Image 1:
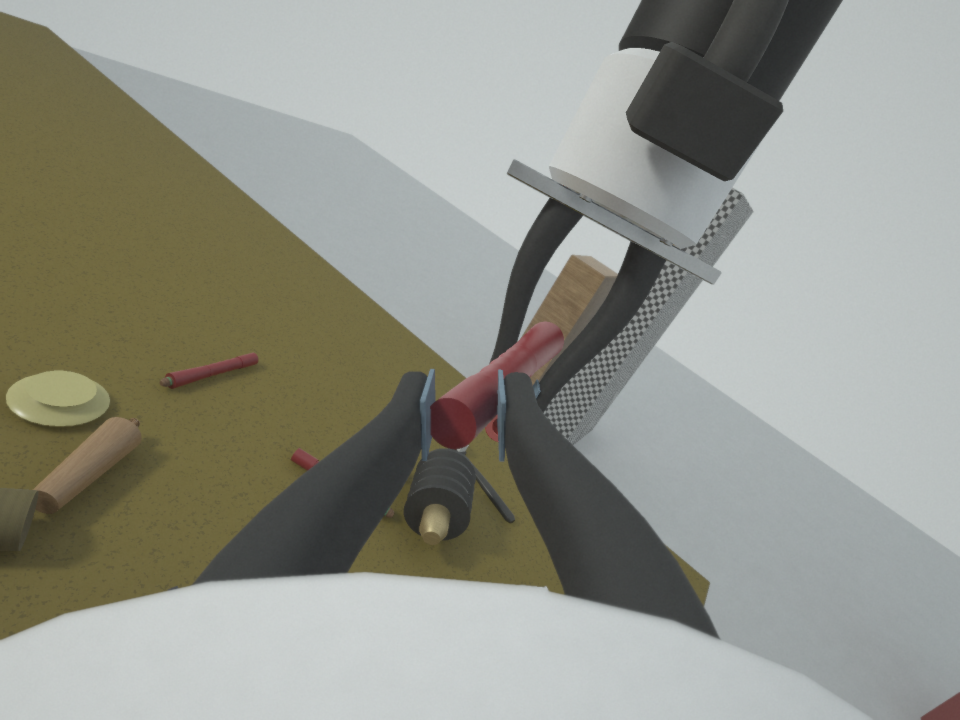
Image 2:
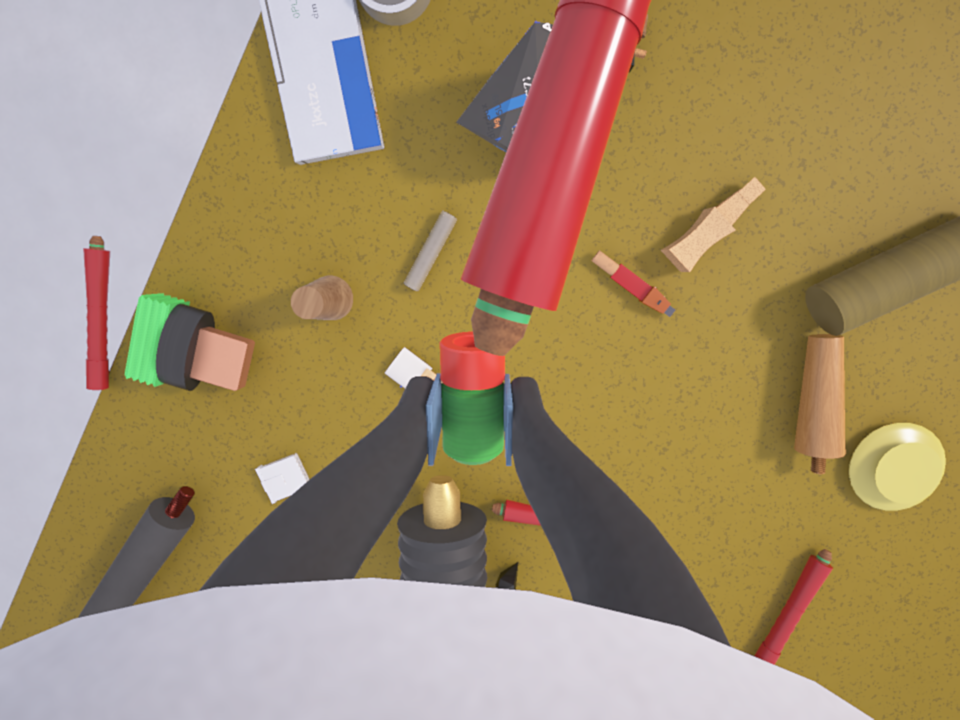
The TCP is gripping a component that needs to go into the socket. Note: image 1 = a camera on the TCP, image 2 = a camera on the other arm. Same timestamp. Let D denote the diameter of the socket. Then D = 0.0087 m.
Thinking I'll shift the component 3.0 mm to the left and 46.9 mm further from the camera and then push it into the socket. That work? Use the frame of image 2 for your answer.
Not yet. Tilt the component's back end 18° to the left and 9° nearer to the camera, pivoting on its tip. Then make that move, and push it straight in.
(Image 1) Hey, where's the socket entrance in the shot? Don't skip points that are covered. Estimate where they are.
(502, 426)
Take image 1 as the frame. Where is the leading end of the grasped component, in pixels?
(550, 335)
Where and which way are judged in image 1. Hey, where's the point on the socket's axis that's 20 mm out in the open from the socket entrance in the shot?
(504, 446)
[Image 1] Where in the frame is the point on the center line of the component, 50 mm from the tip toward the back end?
(512, 369)
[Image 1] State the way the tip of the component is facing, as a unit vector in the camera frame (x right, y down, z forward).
[0.35, -0.24, 0.91]
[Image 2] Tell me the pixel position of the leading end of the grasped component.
(489, 350)
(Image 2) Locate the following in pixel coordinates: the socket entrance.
(472, 340)
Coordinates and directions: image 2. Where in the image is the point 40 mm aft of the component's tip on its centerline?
(590, 48)
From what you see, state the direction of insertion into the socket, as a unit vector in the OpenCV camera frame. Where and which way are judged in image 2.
[0.00, 0.94, 0.35]
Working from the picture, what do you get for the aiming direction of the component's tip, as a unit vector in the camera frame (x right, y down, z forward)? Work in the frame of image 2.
[-0.31, 0.93, 0.19]
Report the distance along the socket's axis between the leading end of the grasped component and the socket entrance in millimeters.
14.1 mm
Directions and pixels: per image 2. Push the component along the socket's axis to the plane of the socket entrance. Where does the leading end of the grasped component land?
(489, 440)
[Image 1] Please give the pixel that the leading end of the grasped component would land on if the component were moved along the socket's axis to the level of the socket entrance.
(546, 327)
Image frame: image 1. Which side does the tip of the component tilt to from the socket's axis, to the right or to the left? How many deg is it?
right, 19°
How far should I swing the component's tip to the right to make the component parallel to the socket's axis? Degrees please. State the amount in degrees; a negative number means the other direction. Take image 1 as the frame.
-19
